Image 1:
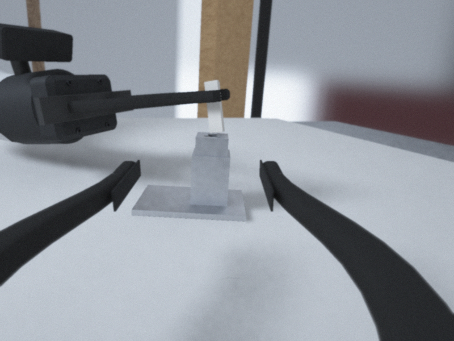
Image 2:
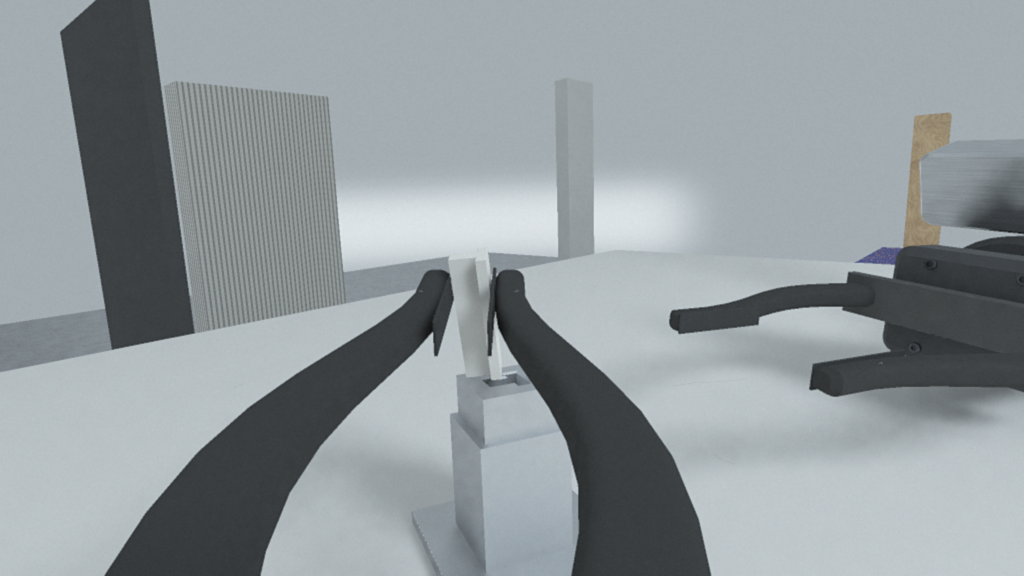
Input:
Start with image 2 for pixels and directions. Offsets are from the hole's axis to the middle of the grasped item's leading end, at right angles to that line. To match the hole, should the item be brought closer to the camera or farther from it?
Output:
Closer
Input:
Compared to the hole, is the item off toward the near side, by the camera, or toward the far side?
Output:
Toward the far side, 2.6 mm.
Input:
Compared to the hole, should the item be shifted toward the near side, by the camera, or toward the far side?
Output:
Toward the near side, 2.6 mm.
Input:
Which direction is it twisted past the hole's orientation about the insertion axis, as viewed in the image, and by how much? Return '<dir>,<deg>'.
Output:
clockwise,24
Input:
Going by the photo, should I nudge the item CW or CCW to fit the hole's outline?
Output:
Nudge it 24° CCW.
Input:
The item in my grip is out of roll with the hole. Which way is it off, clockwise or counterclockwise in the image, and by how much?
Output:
Clockwise, by 24°.
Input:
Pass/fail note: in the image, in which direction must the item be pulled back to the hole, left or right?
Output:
Right
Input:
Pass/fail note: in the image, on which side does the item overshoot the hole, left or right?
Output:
Left
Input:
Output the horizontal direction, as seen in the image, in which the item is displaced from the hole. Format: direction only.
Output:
left
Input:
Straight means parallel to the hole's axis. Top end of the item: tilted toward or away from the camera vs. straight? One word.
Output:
toward
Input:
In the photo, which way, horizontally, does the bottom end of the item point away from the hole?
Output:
Right
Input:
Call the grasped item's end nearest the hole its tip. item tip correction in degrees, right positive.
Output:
-5
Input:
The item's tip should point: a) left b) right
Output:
a
